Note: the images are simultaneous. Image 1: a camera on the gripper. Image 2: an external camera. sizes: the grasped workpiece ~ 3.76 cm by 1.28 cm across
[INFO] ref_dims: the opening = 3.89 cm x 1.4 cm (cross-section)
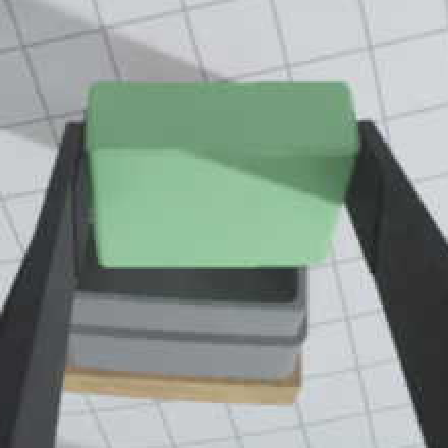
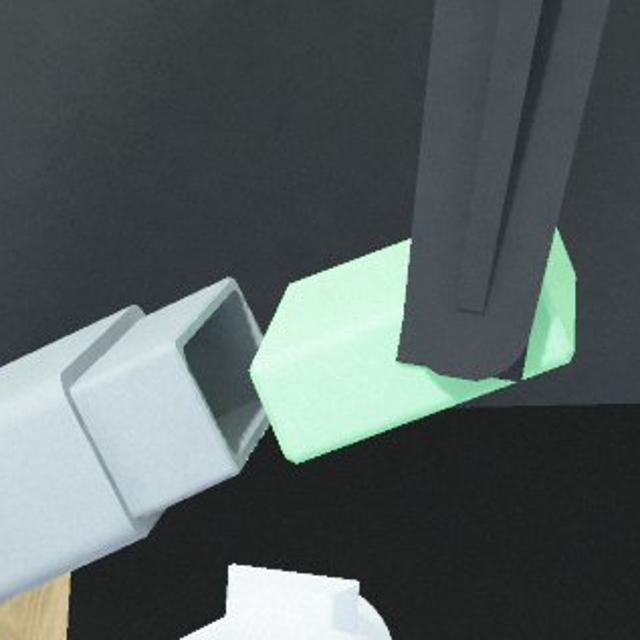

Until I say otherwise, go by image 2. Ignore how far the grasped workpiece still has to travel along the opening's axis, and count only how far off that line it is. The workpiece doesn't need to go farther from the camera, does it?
Yes, it does.
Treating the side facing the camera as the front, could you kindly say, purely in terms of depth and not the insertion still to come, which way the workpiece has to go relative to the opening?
Toward the back
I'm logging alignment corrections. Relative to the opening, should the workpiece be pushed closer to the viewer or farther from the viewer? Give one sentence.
It should be pushed farther from the viewer.
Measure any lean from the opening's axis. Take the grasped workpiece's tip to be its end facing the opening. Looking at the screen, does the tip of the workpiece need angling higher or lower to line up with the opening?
Lower
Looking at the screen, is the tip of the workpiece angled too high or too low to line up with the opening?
Too high
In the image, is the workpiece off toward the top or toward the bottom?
Bottom
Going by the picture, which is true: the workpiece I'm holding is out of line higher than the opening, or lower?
lower
